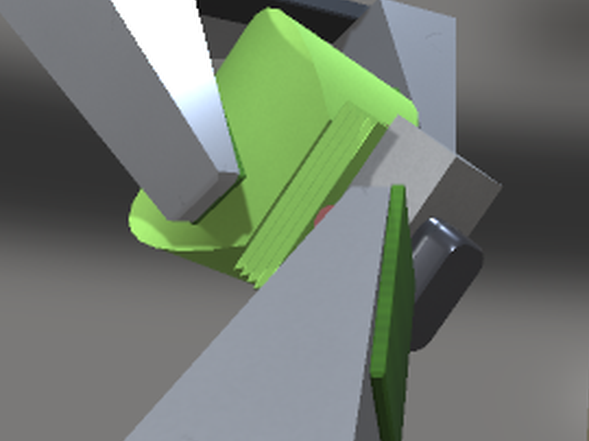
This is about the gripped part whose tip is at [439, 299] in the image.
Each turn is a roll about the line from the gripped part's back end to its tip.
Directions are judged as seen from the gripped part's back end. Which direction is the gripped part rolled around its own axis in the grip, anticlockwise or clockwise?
Anticlockwise
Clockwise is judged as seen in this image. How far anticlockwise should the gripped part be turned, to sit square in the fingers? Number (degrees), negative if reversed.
17
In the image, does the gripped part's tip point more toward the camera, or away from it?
Toward
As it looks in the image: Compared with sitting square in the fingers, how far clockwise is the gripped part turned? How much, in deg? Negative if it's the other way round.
17
